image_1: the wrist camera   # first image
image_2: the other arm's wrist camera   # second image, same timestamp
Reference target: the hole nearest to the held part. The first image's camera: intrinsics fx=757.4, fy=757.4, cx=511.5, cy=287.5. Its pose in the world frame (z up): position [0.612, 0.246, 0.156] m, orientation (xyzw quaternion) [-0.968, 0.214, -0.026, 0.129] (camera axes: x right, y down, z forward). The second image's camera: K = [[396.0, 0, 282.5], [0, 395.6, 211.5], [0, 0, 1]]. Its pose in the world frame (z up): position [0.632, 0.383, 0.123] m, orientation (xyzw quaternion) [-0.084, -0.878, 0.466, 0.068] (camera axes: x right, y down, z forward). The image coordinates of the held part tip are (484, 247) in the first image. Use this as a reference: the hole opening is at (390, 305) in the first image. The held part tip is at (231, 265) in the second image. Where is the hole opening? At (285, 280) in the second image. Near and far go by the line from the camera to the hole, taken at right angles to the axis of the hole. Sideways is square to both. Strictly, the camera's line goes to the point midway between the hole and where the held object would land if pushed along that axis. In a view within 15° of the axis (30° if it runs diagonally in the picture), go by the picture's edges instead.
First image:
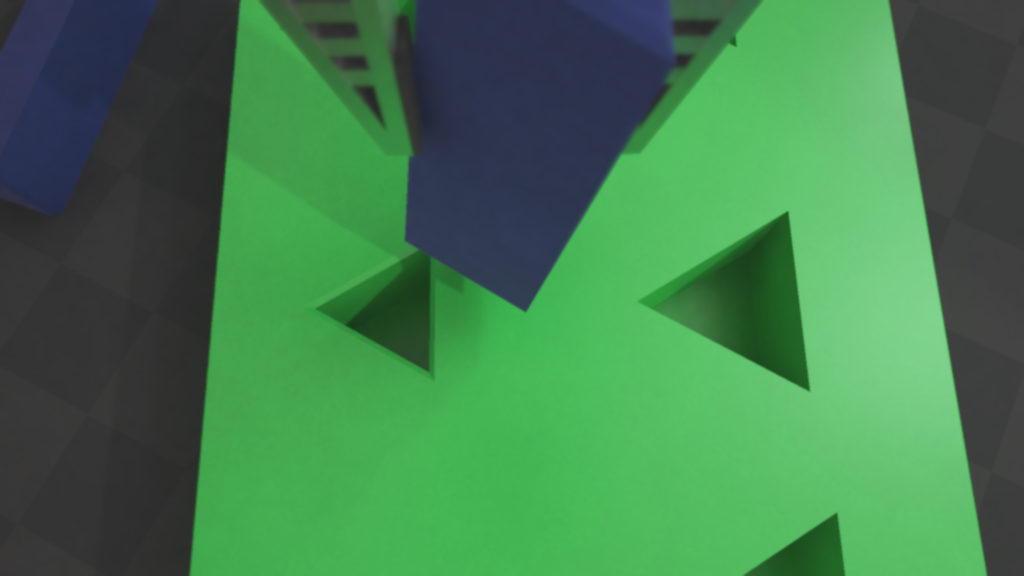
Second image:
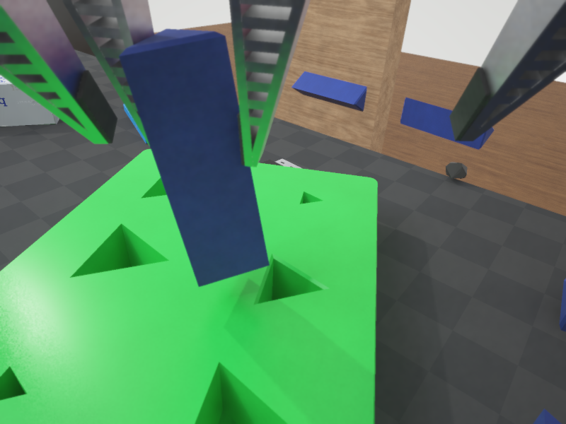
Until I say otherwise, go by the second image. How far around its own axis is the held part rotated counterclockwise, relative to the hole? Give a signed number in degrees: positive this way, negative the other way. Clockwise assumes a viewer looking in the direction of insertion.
-0.7
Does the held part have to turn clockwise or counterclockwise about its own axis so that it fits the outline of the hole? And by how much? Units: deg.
Counterclockwise, 0.7 deg
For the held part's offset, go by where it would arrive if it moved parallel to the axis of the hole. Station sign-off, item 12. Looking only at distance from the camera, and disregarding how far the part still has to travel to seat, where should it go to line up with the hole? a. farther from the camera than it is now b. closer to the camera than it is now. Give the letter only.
a
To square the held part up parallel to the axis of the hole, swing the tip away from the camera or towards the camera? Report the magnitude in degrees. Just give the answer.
Towards, 0.6 deg
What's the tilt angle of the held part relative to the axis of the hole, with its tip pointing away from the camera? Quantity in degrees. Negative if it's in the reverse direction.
0.6
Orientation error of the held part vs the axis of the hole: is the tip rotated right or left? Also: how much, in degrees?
Right, 9.4 deg
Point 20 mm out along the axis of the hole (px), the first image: (369, 274)
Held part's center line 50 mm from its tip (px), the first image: (540, 76)
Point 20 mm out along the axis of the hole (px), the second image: (287, 235)
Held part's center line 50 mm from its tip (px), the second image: (192, 122)
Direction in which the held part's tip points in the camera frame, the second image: [0.12, 0.81, 0.57]
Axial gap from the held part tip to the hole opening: 0.010 m
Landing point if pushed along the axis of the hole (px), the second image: (232, 286)
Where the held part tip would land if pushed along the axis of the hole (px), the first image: (486, 264)
